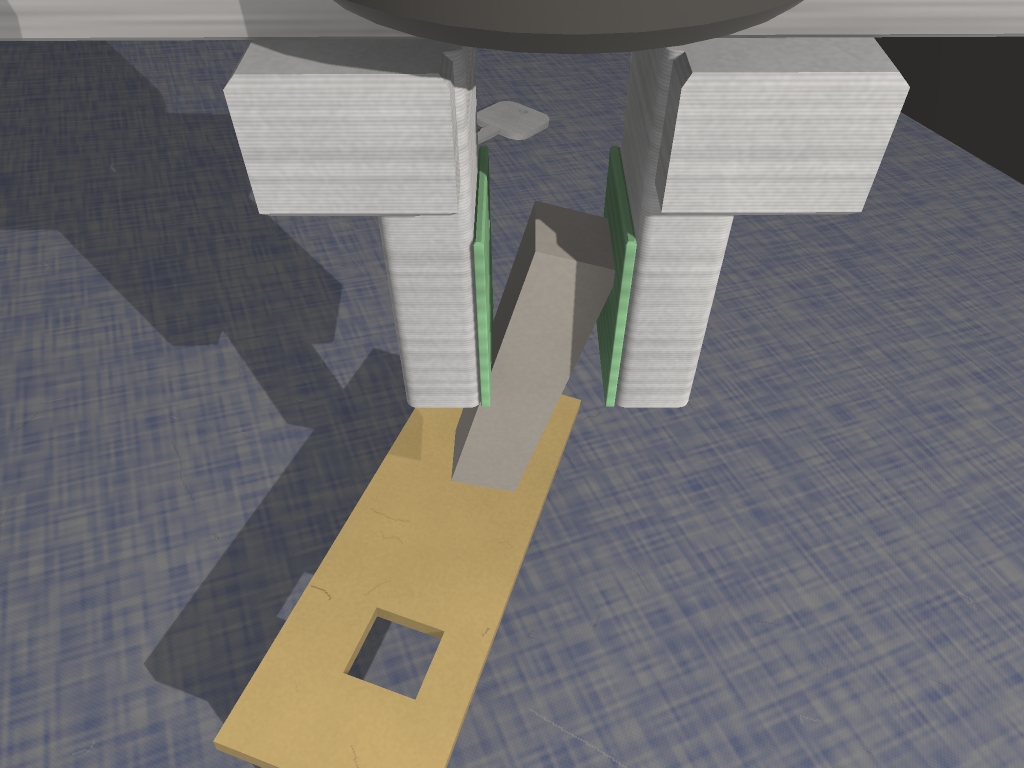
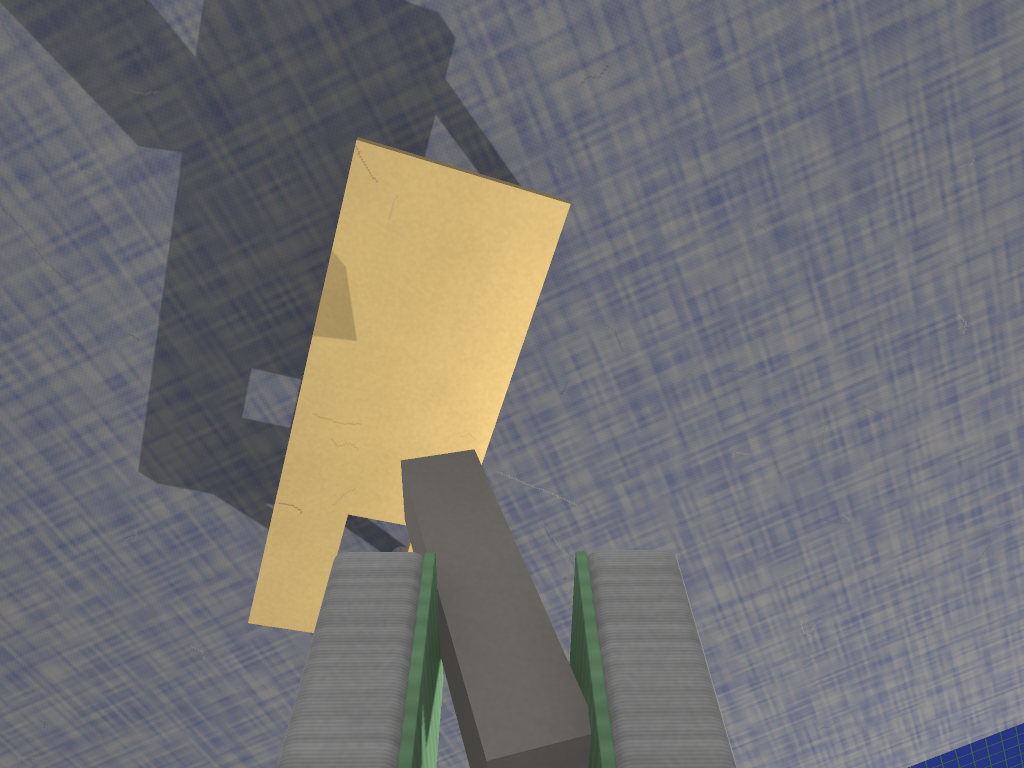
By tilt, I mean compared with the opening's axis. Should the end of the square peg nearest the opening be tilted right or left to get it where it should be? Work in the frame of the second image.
right

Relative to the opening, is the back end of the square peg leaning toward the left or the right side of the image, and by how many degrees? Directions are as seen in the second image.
Toward the right side, 10 degrees

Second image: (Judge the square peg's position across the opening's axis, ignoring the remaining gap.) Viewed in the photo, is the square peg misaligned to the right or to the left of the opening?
Right

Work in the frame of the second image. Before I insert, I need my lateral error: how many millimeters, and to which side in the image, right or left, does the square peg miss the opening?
11 mm, right

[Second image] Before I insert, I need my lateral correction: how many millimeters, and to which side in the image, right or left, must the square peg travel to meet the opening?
11 mm, left

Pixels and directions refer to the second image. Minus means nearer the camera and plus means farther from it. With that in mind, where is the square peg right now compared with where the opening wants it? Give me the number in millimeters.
-28 mm

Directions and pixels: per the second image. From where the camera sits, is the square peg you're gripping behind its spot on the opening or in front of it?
In front

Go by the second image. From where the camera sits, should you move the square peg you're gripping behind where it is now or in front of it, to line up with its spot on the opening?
Behind

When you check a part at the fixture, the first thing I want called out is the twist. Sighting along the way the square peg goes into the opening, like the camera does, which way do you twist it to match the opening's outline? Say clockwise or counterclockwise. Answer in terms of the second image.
clockwise

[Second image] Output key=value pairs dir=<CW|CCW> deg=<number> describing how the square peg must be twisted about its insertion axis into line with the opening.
dir=CW deg=18

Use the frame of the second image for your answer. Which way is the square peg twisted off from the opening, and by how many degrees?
Counterclockwise, 18°

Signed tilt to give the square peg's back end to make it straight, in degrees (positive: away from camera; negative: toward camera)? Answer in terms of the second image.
-3°
